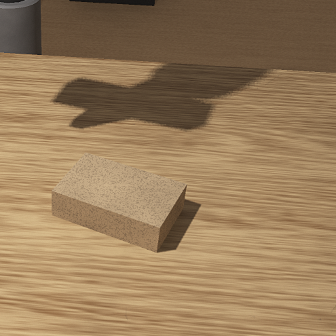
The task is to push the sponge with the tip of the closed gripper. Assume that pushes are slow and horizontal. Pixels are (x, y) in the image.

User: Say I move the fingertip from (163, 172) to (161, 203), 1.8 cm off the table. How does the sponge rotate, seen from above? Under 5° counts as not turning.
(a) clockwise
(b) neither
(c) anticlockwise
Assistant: a
